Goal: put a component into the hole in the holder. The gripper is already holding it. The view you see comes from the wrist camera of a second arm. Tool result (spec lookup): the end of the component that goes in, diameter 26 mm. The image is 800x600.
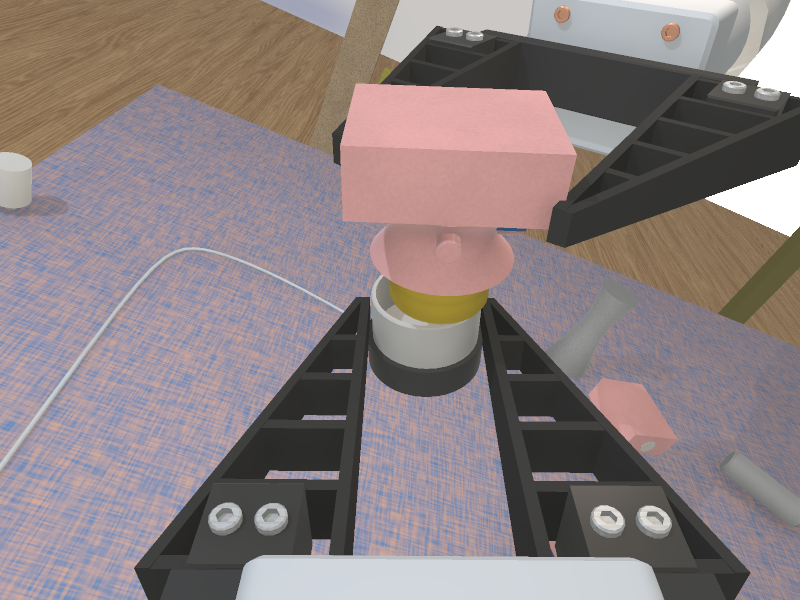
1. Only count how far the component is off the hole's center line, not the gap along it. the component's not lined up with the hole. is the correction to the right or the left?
to the left
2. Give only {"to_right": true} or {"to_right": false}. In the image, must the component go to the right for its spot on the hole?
{"to_right": false}
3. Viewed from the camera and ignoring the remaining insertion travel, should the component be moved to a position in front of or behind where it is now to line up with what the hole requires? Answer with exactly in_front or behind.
behind
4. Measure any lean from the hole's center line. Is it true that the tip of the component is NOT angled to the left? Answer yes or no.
no
